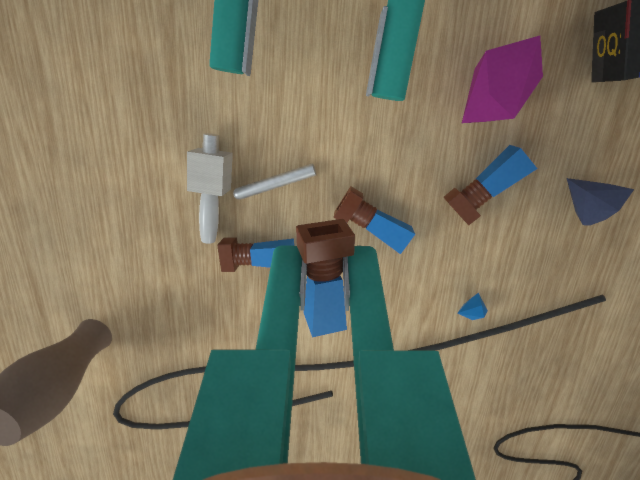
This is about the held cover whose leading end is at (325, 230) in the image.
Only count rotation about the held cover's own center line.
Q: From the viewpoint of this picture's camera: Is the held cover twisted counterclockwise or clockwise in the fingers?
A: counterclockwise

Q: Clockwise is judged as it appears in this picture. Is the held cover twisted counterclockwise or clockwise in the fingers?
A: counterclockwise

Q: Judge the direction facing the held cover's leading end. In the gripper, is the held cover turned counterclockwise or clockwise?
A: counterclockwise

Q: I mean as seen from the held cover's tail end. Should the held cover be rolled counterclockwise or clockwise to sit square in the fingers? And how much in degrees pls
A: counterclockwise, 17°
